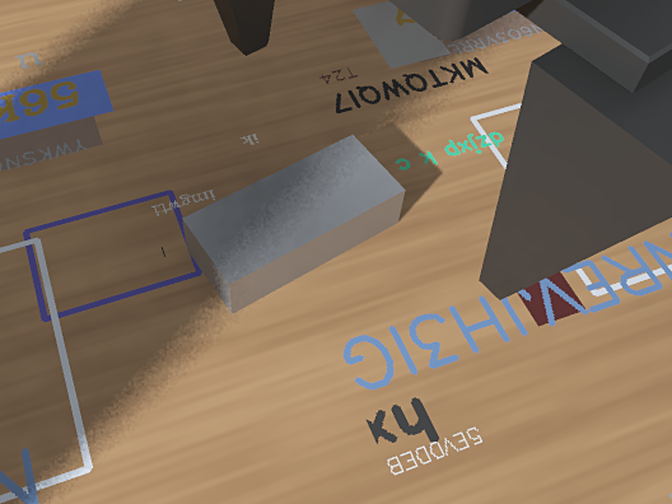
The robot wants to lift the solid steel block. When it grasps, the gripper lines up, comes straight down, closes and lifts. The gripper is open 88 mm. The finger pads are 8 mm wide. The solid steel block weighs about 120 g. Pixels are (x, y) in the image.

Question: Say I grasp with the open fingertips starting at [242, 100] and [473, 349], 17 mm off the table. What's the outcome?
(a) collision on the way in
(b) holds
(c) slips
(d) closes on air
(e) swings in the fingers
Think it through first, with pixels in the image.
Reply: Way in: clear.
Between the pads: nothing. They close 3 mm short of it.
Answer: d
